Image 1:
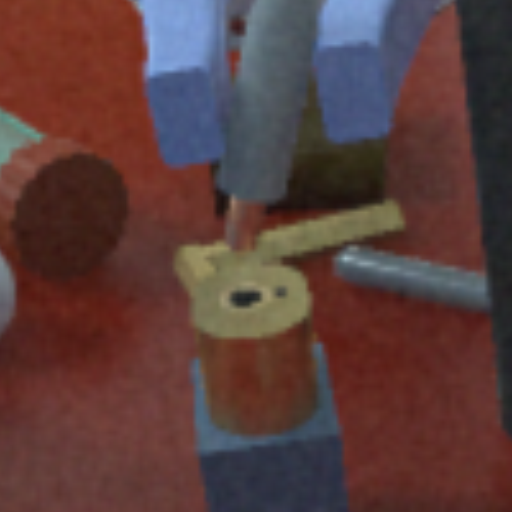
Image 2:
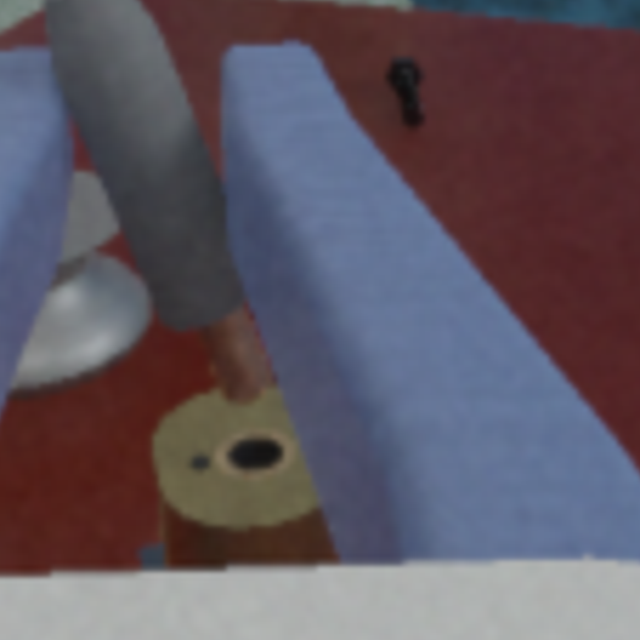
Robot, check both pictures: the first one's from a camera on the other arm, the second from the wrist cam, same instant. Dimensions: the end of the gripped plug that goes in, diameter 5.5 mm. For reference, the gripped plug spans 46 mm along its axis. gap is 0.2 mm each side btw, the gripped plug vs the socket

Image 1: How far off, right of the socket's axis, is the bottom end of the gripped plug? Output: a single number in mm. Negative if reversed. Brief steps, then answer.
Bottom at x=239, y=247, socket at x=245, y=297
Gap along the axis ≈ 8.1 mm
Pushed straight in, it lands at x=245, y=291
Its miss has a component of 1.3 px right
Scale that way ≈ 6.24 px/mm
Offset = 1.3 / 6.24 = 0.2 mm
=> 0.2
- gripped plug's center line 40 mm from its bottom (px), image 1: x=286, y=11
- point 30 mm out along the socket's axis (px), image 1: x=223, y=124
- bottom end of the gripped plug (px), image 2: x=250, y=391
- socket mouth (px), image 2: x=255, y=453
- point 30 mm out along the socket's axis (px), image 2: x=227, y=176
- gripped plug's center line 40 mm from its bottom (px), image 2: x=98, y=32
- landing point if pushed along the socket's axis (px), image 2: x=257, y=465
